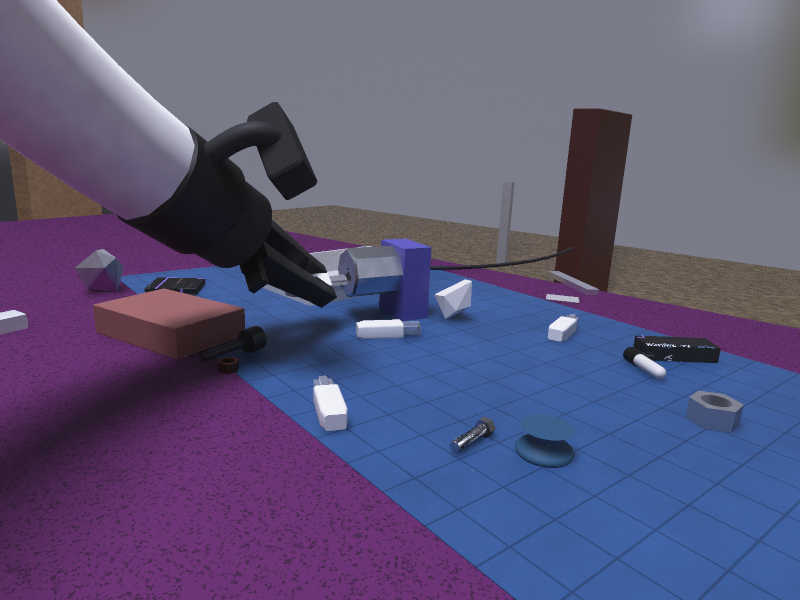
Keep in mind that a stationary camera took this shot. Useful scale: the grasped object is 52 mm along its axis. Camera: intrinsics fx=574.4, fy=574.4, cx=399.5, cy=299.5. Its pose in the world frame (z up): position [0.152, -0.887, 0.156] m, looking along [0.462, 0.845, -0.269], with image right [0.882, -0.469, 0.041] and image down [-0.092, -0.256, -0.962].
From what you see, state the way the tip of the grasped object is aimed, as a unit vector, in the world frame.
[1.00, 0.00, 0.00]

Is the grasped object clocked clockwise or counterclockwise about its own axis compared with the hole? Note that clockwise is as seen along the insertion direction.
clockwise

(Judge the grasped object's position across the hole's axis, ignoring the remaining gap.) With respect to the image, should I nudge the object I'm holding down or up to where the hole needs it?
up

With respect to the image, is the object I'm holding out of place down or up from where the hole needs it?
down

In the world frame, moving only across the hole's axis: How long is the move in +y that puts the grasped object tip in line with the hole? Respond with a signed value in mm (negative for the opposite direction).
9

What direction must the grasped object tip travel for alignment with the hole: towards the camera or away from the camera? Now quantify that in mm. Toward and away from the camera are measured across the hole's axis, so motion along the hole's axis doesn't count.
Unclear from this view: probably between 5 mm away and 15 mm away. A closer look or another angle would help.

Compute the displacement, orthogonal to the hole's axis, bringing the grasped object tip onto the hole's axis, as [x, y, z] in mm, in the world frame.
[0.0, 9.1, 0.4]

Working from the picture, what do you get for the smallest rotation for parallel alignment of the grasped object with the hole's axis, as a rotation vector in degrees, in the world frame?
[0, 0, 0]
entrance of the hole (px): [348, 278]
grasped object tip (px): [345, 281]
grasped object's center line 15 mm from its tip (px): [328, 283]
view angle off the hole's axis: 67°
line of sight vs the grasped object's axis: 68°
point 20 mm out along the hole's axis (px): [326, 280]
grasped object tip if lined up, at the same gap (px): [341, 279]
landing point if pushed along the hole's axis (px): [352, 281]
